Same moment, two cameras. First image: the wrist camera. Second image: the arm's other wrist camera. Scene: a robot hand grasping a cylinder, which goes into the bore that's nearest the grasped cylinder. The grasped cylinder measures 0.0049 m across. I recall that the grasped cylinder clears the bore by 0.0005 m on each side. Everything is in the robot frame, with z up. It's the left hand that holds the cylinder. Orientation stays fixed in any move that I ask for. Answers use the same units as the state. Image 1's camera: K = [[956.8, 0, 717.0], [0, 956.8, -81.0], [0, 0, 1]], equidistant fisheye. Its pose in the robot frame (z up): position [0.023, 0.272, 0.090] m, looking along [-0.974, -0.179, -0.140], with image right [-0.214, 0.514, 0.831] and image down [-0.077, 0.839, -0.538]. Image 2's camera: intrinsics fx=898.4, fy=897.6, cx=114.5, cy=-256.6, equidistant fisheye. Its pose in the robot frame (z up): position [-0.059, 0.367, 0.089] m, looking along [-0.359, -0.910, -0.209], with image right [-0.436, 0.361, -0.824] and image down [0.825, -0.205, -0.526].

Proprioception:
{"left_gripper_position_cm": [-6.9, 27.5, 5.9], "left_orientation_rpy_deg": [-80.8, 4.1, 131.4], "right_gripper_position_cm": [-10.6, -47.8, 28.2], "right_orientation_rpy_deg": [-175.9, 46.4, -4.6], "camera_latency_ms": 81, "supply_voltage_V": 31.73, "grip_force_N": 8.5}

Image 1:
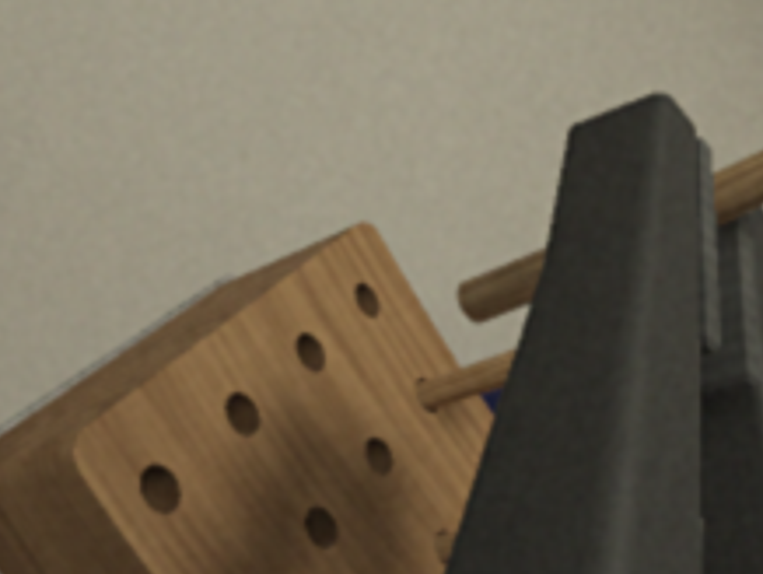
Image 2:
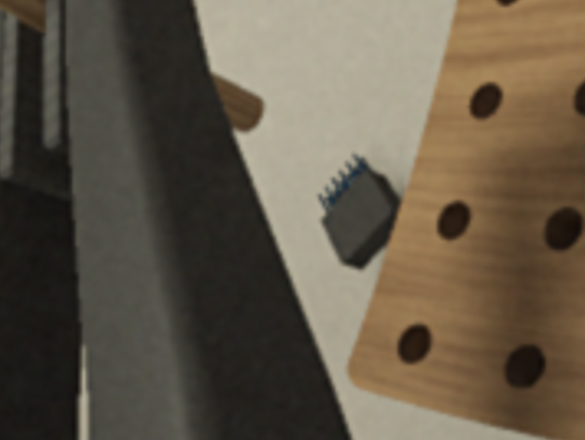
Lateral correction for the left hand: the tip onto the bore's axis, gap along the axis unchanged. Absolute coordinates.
[-6.7, 27.8, 5.9]
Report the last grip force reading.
8.5 N
